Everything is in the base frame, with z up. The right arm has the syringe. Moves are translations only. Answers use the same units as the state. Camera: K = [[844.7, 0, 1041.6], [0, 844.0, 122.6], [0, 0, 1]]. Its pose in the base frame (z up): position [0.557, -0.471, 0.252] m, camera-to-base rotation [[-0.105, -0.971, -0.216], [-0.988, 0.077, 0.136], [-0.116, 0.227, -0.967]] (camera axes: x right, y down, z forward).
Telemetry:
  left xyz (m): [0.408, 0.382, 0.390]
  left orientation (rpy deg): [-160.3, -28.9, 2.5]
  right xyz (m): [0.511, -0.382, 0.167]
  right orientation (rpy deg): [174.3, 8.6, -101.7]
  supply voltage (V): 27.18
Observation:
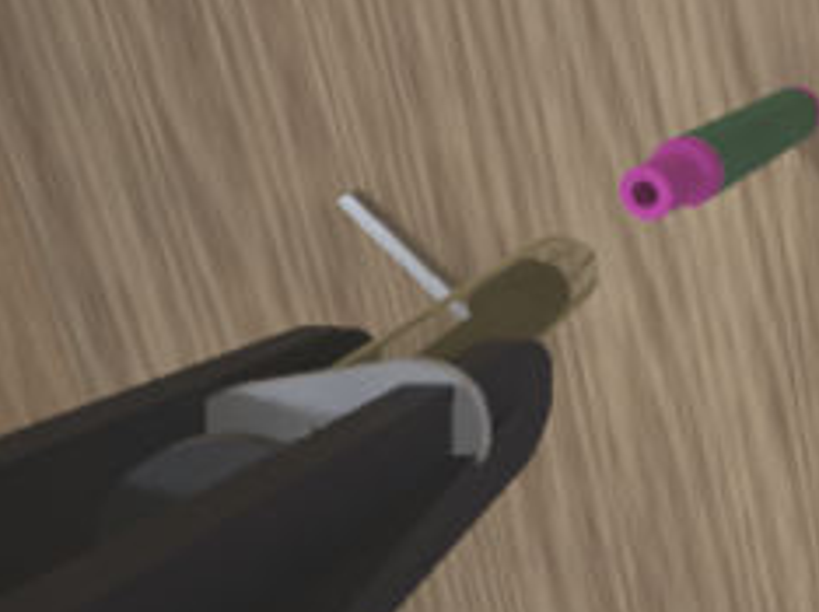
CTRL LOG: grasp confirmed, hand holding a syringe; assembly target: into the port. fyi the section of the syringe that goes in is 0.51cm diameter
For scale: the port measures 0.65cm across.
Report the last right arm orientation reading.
[174.3, 8.6, -101.7]
